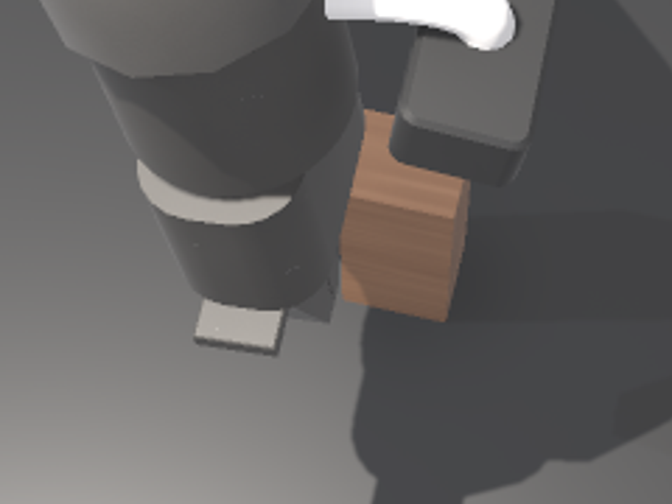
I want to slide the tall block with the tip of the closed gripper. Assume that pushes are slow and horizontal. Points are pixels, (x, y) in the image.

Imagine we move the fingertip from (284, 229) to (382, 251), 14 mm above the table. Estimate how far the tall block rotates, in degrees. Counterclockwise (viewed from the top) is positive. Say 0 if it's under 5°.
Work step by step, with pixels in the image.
In the image, it goes mostly right.
The center of mass is at (405, 220). Projected to the push's height, it's at (404, 256).
The push's line passes through the center of mass.
Pushing right, through the center of mass, slides it with almost no turn.
Answer: 0
